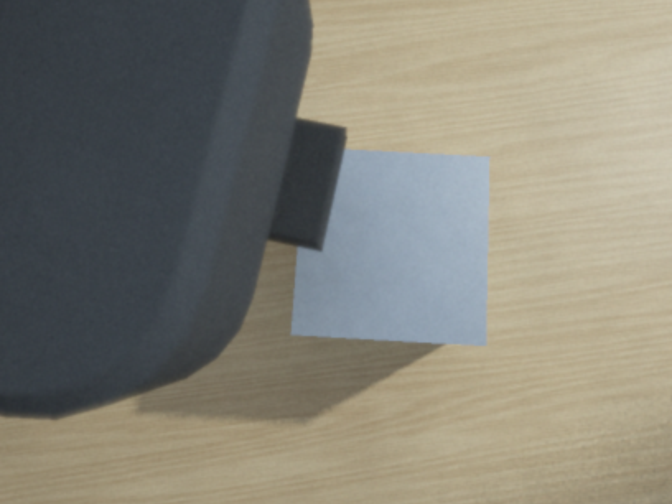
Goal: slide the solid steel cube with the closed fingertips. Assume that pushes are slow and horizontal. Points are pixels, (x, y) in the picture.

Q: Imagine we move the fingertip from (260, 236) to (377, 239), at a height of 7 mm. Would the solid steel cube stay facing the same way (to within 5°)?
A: No
